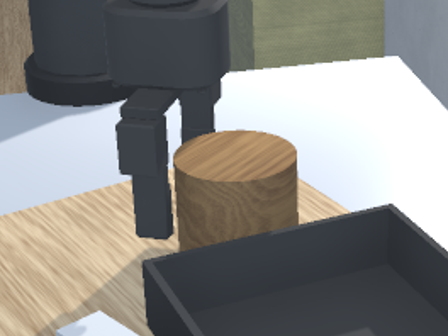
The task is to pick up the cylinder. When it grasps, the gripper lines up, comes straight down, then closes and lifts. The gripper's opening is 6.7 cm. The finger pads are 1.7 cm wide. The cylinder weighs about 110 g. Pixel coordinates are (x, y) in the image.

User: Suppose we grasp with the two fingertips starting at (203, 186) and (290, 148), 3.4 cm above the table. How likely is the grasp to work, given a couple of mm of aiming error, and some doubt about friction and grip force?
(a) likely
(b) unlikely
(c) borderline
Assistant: b
